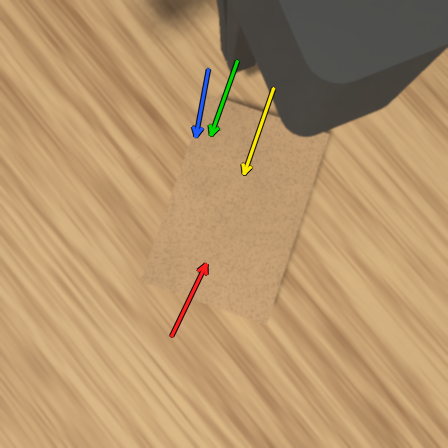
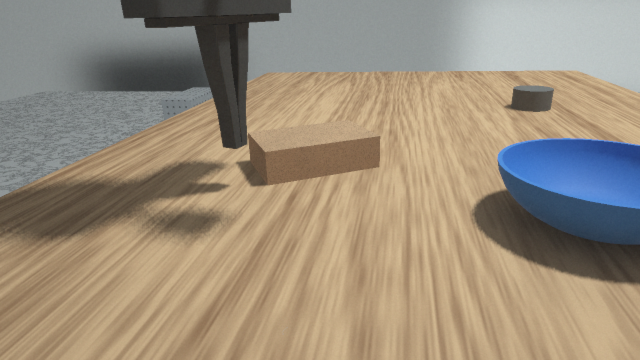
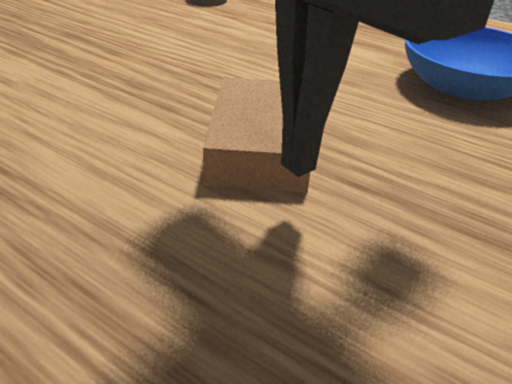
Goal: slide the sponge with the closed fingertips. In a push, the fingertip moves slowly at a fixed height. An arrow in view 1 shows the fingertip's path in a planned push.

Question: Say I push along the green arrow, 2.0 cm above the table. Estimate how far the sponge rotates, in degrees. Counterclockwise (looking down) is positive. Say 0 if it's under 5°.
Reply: 11

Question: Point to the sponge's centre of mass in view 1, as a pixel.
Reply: [235, 210]
